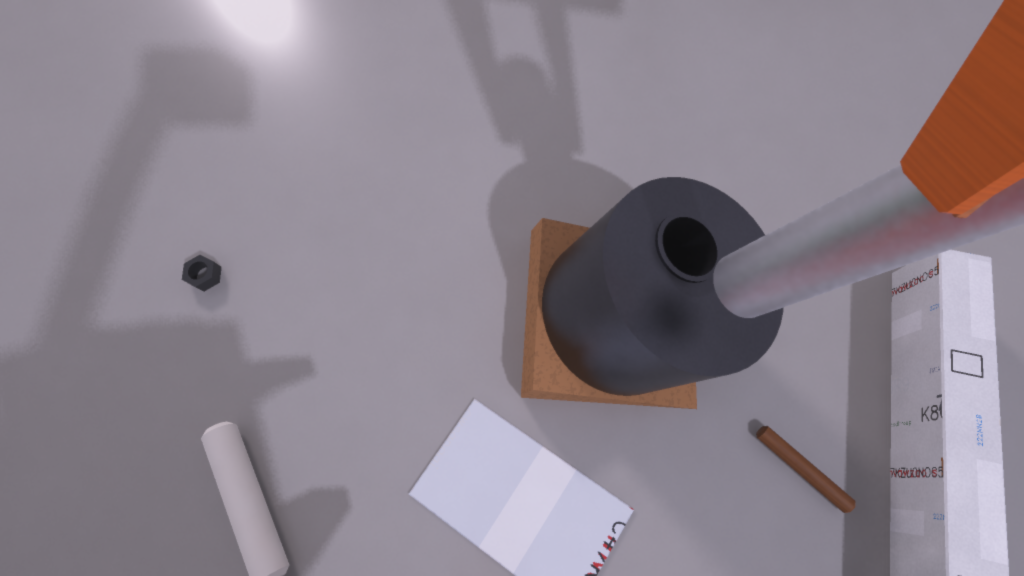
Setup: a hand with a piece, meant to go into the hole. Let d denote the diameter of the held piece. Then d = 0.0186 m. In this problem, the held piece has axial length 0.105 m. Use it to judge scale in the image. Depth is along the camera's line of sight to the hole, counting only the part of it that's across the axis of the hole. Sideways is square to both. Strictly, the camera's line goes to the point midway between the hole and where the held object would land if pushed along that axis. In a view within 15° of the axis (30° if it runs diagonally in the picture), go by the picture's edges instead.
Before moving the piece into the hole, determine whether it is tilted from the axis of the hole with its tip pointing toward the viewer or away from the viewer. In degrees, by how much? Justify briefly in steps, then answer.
Tip at (738, 287)
50 mm back along its center line: (910, 212)
If it were straight, that would be at (910, 212)
The difference has a component of 0.0 px toward the viewer
At about 3.2 px/mm, that's 0.0 / 3.2 = 0.0 mm
Its tail end leans asin(0.0 / 50) = 0° that way
So: 0°
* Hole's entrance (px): (690, 246)
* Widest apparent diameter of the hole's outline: 64 px
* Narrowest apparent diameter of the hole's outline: 49 px
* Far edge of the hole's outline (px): (712, 235)
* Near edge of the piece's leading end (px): (719, 297)
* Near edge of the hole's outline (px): (667, 257)
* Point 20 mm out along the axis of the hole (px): (733, 220)
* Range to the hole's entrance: 18.1 cm
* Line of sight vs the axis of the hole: 42°
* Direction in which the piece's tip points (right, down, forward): [-0.30, 0.29, 0.91]

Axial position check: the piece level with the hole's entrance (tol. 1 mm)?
No
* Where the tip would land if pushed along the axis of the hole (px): (705, 301)
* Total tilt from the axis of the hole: 0°
